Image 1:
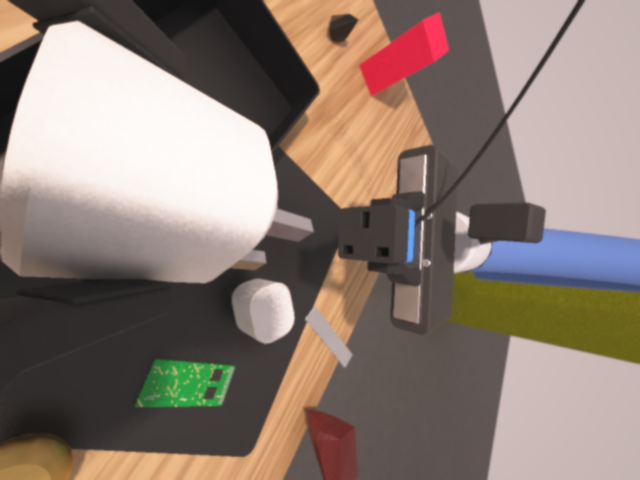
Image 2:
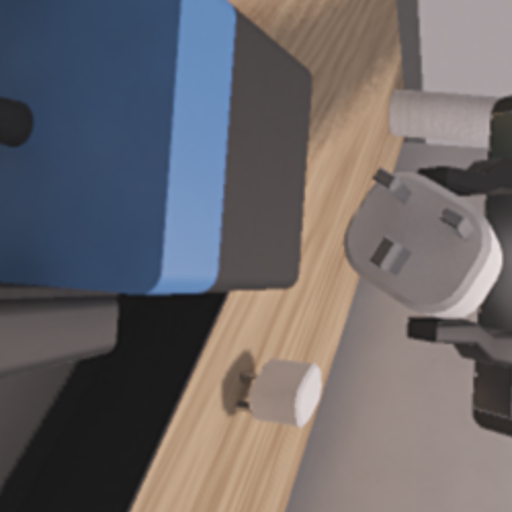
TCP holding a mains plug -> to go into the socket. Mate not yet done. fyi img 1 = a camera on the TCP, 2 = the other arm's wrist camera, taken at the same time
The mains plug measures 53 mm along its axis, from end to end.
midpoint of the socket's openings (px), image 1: (364, 233)
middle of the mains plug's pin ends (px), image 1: (276, 221)
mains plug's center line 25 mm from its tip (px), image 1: (197, 199)
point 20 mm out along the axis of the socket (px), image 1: (342, 231)
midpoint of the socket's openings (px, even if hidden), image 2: (192, 175)
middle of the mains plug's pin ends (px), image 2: (398, 227)
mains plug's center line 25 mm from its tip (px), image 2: (420, 245)
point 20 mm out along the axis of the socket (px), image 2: (270, 197)
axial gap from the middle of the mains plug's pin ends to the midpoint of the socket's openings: 66.9 mm
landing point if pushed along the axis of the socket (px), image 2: (248, 177)
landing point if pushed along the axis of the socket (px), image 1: (379, 233)
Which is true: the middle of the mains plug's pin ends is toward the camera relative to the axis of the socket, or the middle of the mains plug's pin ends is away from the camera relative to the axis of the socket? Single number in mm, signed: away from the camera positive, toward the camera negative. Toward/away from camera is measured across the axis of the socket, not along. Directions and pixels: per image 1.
-8.9
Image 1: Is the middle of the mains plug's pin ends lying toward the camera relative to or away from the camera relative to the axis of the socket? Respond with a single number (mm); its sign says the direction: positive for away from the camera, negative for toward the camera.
-8.9
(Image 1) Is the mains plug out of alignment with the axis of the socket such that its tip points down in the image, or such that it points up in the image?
down
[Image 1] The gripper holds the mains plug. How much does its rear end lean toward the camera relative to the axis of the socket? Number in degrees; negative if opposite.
-1
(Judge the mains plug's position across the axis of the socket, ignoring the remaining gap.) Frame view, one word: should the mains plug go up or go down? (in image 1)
down
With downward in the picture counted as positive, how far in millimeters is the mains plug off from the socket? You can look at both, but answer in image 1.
-0.9 mm
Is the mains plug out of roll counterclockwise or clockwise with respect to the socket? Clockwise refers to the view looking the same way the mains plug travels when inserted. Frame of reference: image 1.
counterclockwise
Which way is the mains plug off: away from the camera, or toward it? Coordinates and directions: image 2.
toward
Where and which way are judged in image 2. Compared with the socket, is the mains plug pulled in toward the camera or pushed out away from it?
Pulled in
